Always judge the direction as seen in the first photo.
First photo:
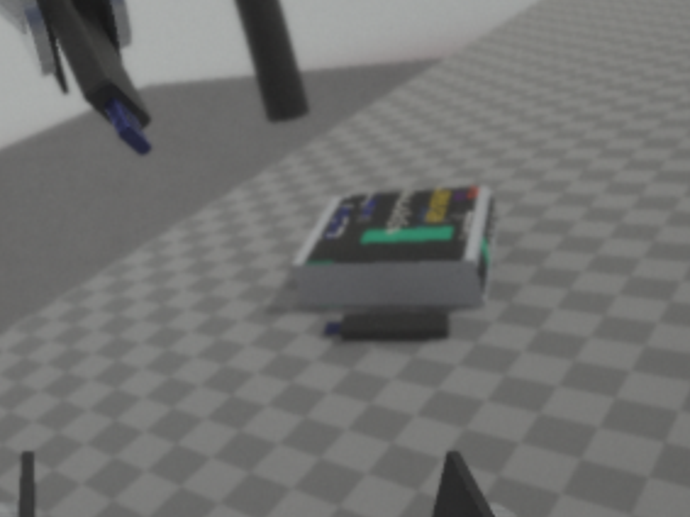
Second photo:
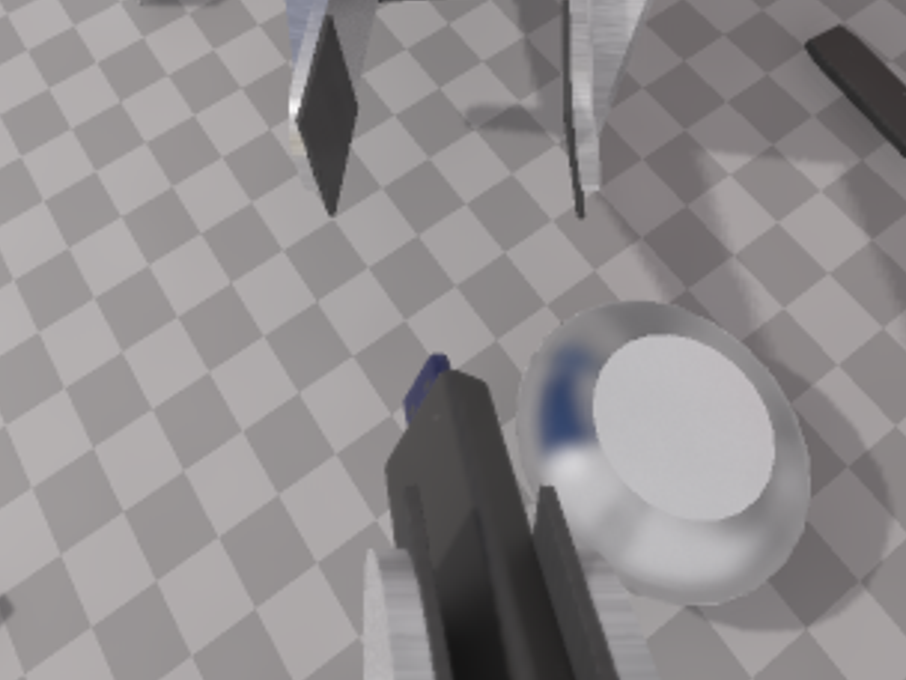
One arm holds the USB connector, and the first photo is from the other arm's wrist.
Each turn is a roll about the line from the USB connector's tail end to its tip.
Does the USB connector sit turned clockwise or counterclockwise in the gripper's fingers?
Counterclockwise
